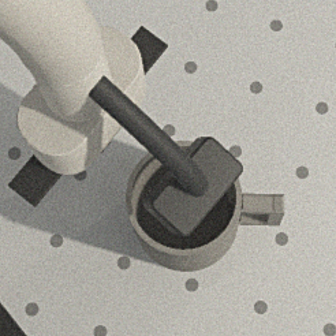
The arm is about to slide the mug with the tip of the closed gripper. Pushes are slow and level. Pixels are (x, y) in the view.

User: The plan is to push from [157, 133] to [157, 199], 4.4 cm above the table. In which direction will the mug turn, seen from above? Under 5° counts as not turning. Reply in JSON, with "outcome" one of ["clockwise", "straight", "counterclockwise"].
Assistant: {"outcome": "counterclockwise"}
